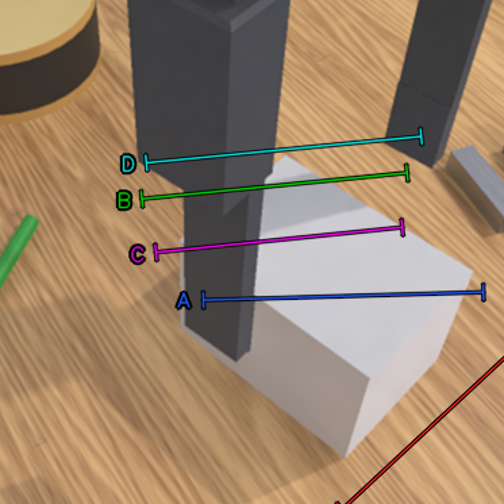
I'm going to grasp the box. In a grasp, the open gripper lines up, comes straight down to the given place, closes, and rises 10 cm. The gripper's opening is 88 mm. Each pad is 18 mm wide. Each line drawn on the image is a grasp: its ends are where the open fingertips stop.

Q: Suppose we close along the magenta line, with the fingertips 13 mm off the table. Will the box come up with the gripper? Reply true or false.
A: false
